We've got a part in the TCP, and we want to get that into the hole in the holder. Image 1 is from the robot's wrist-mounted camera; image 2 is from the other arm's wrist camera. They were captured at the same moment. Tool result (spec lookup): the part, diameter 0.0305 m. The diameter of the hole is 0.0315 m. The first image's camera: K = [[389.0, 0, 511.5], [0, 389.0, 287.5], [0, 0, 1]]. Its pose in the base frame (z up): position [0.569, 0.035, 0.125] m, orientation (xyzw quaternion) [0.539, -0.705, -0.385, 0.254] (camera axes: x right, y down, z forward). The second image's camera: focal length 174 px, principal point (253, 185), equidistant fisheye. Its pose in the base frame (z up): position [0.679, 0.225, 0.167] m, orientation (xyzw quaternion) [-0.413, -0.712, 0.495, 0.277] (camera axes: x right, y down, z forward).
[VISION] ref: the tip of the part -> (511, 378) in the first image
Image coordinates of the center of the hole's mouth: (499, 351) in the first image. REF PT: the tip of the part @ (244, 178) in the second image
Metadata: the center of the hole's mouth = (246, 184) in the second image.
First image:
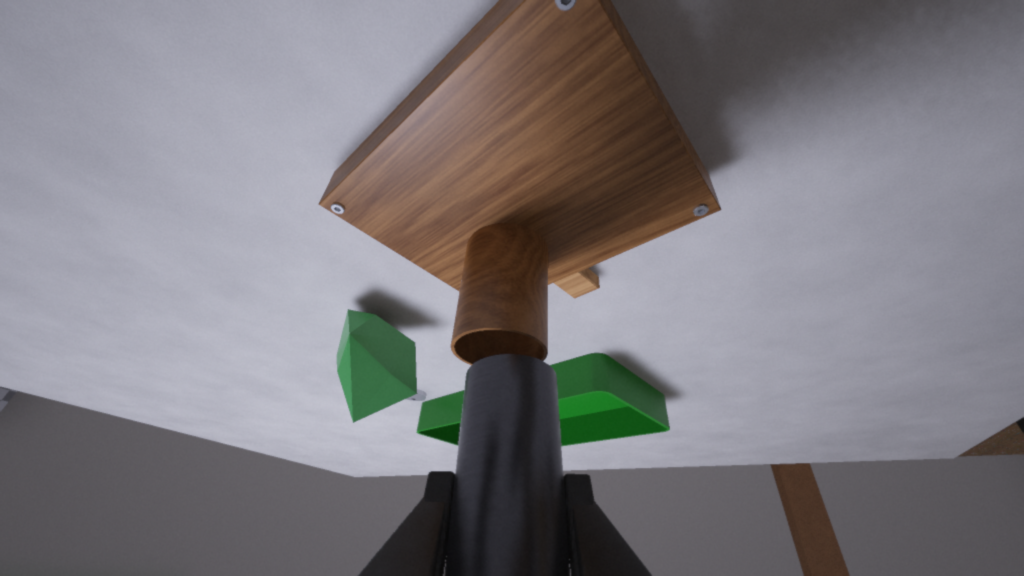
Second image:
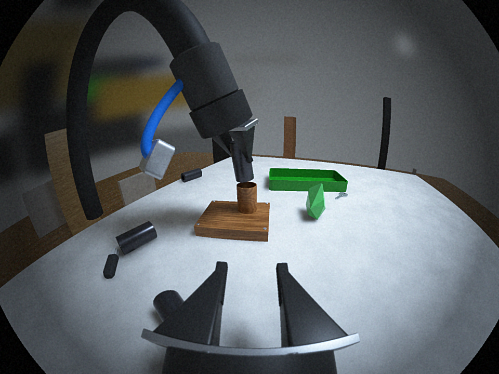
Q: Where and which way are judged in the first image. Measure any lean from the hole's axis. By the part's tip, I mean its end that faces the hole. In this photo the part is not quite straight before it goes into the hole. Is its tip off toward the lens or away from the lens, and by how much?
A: Away from the lens, 7.3°

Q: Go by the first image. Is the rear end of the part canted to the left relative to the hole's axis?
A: no

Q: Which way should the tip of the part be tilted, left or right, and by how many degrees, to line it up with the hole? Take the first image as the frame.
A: Right, 2.0 degrees

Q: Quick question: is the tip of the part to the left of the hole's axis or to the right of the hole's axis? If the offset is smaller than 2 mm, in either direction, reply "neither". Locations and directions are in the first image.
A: right

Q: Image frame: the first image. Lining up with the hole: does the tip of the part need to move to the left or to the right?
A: left
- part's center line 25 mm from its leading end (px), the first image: (509, 455)
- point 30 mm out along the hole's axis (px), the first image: (491, 441)
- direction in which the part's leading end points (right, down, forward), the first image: [0.02, -0.74, 0.67]
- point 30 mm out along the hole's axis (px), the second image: (246, 167)
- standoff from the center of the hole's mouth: 9.4 mm
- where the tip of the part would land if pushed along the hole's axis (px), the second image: (245, 184)
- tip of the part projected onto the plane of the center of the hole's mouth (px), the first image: (512, 353)

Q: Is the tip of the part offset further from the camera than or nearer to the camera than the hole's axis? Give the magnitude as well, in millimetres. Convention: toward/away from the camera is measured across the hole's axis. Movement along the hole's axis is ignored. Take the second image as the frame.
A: 4.1 mm further

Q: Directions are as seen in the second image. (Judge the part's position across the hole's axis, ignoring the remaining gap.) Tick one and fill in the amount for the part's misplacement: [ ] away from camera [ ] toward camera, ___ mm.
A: Away from camera, 4.1 mm

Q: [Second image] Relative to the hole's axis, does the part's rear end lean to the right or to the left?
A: left
